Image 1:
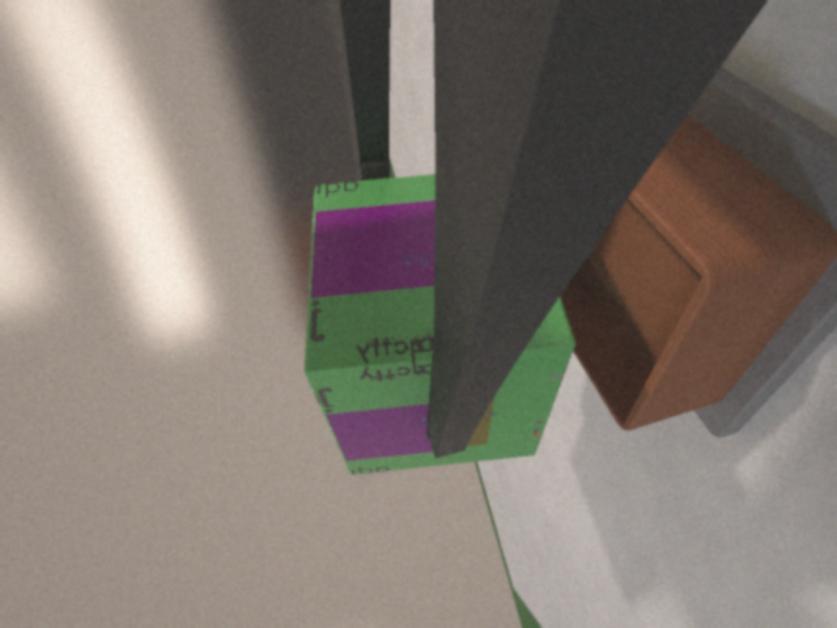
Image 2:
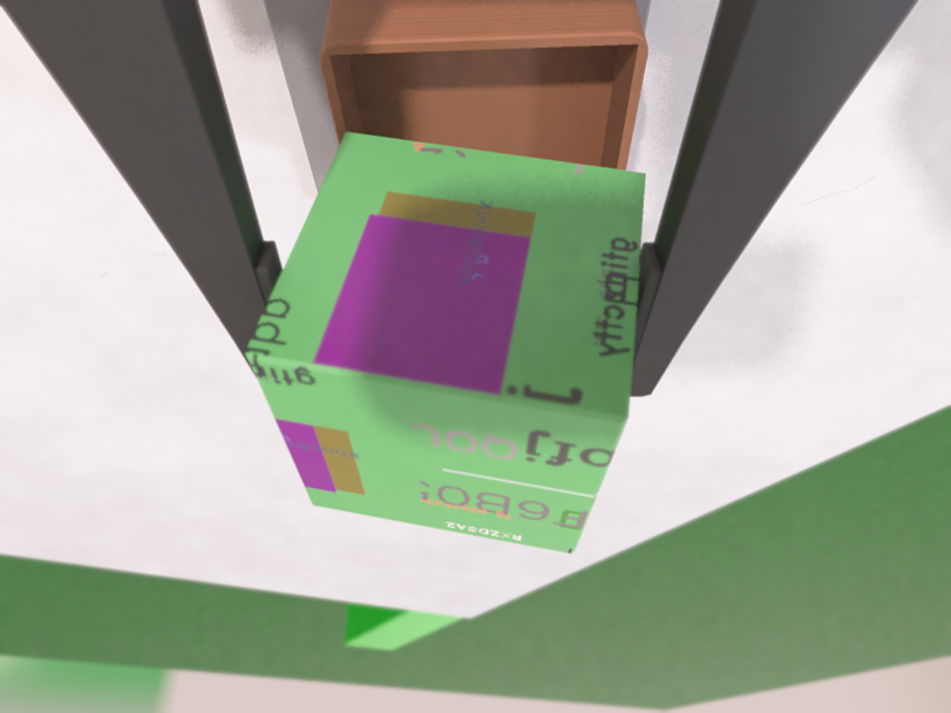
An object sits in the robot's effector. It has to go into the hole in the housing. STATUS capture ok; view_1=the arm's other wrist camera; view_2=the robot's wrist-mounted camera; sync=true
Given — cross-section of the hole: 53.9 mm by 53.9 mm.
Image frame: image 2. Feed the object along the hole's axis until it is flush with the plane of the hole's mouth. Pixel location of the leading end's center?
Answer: (486, 199)
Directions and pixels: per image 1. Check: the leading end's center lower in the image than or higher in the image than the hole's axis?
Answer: lower
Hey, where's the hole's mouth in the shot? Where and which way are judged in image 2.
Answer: (485, 170)
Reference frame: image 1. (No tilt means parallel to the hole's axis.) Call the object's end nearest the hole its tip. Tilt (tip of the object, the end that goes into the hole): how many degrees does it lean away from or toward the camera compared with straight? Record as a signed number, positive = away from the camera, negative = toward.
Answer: -6°
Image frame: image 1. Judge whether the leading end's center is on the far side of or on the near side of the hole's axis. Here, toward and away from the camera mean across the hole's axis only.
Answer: far side
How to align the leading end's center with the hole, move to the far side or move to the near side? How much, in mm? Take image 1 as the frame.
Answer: 6.3 mm to the near side
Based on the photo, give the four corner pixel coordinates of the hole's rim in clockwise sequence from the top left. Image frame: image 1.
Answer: (556, 122), (702, 277), (622, 426), (531, 280)
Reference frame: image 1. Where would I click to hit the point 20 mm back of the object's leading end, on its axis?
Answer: (448, 324)
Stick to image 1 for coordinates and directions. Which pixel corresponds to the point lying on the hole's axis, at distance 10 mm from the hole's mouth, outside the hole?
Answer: (552, 289)
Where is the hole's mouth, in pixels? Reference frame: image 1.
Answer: (590, 279)
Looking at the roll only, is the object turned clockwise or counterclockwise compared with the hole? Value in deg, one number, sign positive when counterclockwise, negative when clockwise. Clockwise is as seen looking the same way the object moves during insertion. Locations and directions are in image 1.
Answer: -3
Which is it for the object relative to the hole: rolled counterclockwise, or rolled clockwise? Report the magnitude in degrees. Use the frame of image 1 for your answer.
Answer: 3° clockwise
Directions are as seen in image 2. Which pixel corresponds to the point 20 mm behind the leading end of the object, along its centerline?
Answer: (469, 331)
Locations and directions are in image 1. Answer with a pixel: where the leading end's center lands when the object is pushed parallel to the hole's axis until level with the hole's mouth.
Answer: (584, 300)
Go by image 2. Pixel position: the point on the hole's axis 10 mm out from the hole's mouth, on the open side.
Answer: (487, 204)
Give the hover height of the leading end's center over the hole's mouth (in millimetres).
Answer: 15.8
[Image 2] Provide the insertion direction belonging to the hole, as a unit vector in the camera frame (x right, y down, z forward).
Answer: [-0.02, -0.83, 0.56]
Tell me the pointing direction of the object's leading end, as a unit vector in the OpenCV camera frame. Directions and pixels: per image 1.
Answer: [0.99, -0.10, 0.02]
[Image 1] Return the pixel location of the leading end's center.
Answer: (527, 316)
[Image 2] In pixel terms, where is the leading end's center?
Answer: (488, 254)
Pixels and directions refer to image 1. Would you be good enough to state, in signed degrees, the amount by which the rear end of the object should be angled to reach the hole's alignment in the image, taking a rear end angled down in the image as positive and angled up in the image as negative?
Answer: +10°
